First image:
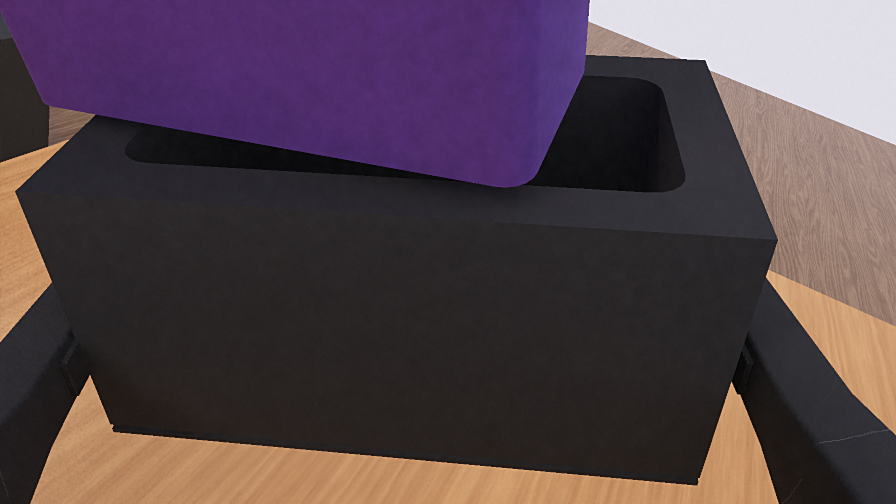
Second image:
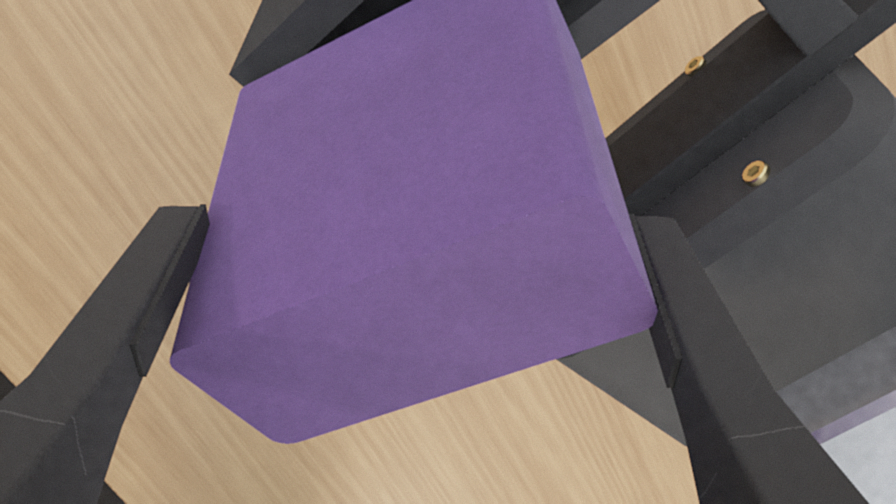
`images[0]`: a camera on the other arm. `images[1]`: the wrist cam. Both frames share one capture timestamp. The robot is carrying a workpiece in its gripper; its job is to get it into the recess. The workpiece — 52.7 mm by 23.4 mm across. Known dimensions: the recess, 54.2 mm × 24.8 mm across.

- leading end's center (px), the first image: (311, 80)
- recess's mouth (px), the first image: (411, 115)
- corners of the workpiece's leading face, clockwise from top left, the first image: (30, 102), (167, 6), (590, 59), (528, 192)
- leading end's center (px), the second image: (407, 79)
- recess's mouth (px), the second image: (451, 27)
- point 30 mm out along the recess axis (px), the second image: (455, 124)
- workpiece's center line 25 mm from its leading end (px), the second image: (408, 180)
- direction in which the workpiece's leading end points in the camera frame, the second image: [-0.04, -0.72, 0.69]
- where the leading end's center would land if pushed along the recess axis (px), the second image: (408, 69)
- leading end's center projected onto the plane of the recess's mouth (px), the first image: (315, 114)

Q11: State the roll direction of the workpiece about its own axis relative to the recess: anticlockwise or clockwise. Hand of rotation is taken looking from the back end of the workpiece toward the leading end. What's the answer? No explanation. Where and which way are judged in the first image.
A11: clockwise

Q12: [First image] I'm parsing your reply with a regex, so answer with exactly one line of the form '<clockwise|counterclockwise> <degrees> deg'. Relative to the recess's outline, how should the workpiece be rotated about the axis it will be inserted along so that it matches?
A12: counterclockwise 14 deg

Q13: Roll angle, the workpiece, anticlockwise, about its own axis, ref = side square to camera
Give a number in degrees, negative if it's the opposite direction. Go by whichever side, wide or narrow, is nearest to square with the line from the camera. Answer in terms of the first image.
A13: -33

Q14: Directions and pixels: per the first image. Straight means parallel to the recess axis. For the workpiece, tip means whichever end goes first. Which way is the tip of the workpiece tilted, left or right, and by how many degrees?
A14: Right, 4 degrees

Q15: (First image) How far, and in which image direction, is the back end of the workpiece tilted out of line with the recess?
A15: 4° to the left

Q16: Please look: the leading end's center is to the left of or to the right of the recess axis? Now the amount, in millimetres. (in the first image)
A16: 10.1 mm left

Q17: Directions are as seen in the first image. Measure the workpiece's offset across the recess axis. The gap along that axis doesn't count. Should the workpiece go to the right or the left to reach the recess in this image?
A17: The right

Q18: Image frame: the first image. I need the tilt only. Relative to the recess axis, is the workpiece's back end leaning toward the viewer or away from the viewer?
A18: toward

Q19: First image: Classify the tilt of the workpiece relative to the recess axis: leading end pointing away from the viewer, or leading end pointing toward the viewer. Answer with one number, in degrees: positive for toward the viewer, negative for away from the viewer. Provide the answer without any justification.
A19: -5

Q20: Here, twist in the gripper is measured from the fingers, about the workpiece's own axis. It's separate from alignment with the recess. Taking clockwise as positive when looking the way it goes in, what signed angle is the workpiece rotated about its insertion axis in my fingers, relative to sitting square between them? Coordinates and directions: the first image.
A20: -28°

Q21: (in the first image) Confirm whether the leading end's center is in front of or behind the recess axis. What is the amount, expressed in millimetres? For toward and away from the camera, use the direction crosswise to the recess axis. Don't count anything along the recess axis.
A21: 1.6 mm behind

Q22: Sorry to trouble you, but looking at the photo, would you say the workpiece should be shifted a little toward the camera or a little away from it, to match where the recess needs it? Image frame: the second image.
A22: toward
